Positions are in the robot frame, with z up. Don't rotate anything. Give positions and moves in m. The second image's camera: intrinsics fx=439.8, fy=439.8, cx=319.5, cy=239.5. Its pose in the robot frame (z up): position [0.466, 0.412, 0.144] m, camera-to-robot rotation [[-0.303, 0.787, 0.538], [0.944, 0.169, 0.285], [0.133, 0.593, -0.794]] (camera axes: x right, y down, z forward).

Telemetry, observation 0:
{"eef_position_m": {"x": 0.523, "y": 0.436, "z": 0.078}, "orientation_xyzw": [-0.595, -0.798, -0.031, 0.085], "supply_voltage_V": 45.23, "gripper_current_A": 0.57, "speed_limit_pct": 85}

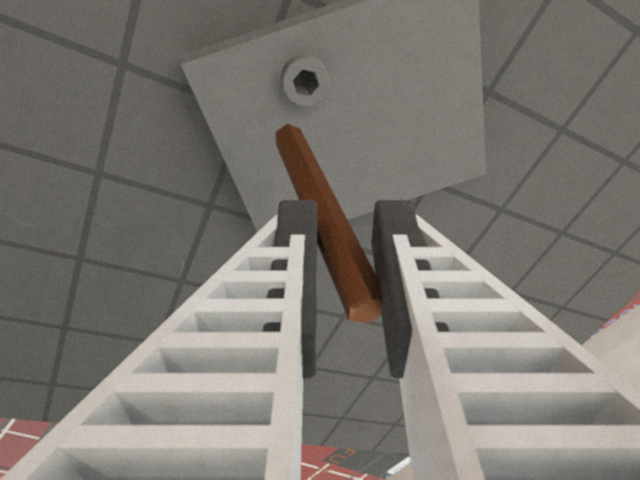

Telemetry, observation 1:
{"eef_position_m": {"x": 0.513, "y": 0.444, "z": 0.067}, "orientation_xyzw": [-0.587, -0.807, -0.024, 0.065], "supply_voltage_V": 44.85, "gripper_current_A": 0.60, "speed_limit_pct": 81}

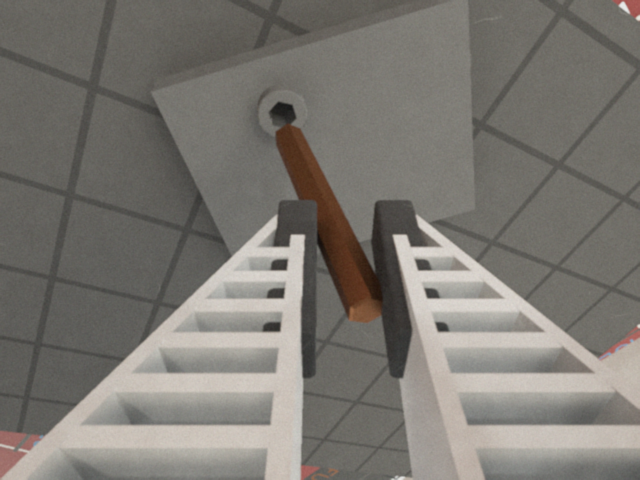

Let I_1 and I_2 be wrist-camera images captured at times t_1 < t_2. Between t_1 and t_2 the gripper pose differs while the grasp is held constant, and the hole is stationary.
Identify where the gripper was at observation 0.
{"x": 0.523, "y": 0.436, "z": 0.078}
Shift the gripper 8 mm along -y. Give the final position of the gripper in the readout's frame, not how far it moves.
{"x": 0.513, "y": 0.436, "z": 0.067}
